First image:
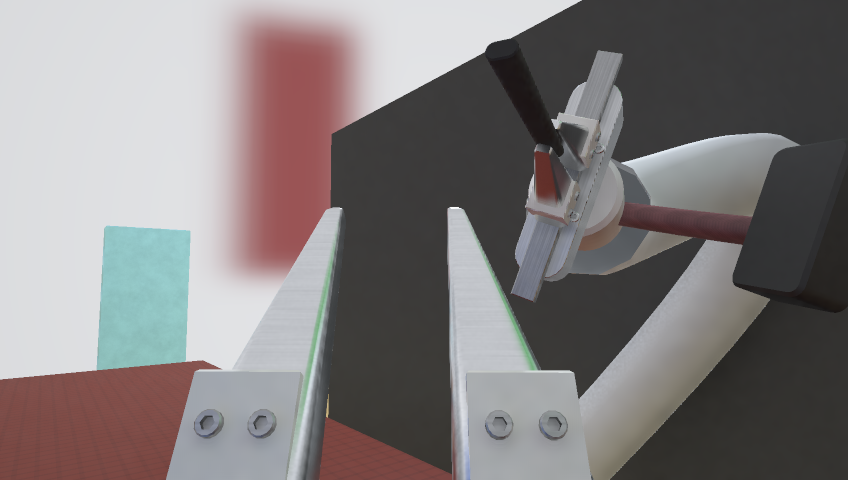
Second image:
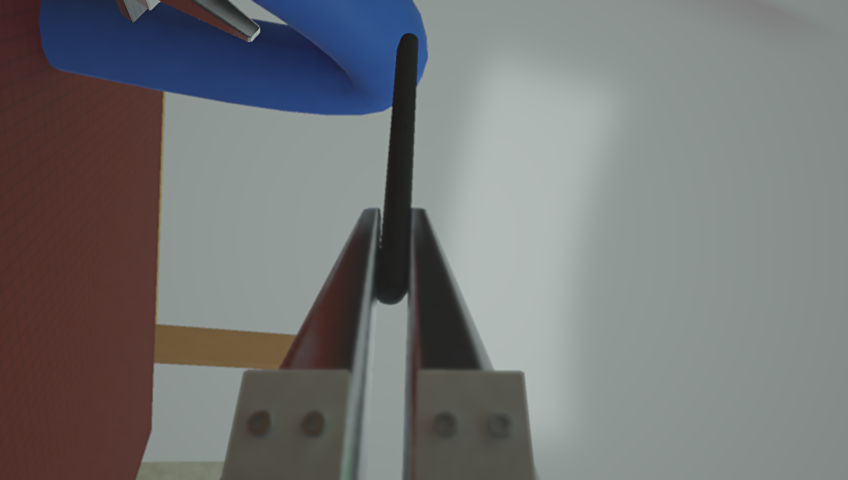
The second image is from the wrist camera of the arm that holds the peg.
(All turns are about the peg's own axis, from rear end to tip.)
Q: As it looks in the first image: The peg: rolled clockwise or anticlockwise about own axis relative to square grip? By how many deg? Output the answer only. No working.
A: anticlockwise, 21 degrees

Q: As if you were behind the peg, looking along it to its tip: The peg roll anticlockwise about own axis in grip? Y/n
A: no

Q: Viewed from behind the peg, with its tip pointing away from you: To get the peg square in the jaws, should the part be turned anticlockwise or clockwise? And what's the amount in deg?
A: anticlockwise, 21 degrees

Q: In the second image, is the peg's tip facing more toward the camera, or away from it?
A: away

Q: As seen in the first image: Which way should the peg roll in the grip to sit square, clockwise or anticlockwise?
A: clockwise
